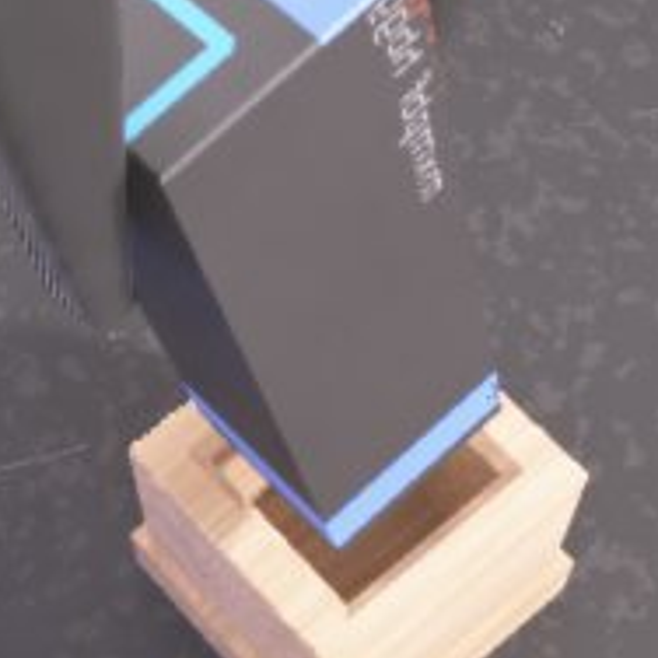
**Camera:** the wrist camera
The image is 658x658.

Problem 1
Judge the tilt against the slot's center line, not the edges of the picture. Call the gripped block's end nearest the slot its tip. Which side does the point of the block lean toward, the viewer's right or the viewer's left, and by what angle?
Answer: The viewer's right, 10°
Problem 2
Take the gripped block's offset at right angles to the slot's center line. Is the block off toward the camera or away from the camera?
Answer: away from the camera
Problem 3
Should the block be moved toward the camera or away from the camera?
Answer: toward the camera
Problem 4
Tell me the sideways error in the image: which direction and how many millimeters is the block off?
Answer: Left, 1 mm
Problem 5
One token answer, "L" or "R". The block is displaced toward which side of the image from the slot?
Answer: L
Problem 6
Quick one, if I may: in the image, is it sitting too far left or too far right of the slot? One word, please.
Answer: left
